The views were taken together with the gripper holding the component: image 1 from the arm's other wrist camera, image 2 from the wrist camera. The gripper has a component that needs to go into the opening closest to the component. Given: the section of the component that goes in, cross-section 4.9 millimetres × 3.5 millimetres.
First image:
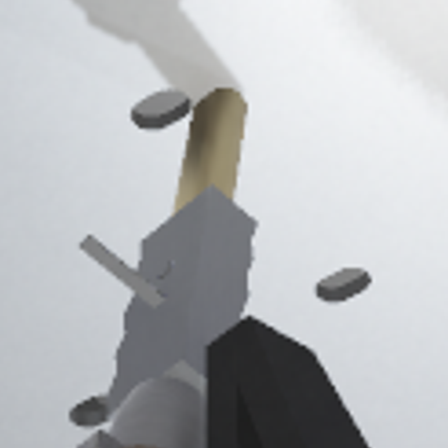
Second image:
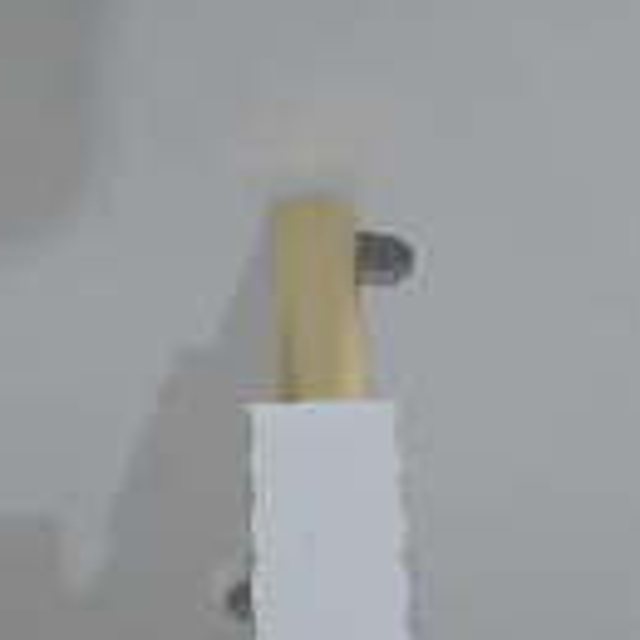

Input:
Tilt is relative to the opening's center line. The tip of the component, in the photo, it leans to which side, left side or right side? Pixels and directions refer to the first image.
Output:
right
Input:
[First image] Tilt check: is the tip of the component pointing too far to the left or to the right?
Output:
right
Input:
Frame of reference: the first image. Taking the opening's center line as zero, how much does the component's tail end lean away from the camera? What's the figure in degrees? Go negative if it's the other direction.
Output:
-9.8
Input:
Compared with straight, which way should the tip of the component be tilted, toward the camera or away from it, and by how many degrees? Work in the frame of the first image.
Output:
Toward the camera, 9.8°
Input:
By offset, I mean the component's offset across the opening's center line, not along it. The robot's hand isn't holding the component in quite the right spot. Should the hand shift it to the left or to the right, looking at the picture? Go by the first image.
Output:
It should shift it to the left.
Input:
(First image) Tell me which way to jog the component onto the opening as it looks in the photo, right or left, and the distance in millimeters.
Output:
Left, 5 millimeters
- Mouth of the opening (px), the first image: [160, 110]
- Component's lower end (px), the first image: [219, 109]
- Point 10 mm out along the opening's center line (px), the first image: [166, 209]
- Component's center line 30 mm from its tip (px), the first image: [169, 401]
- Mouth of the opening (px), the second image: [370, 259]
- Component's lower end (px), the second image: [313, 218]
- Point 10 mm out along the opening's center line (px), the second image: [380, 371]
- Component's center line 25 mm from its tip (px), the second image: [329, 612]
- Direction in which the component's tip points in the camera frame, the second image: [-0.01, -0.63, 0.78]
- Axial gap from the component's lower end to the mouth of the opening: 1 mm
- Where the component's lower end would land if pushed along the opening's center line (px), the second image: [312, 213]
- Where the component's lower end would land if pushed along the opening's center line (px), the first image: [219, 104]
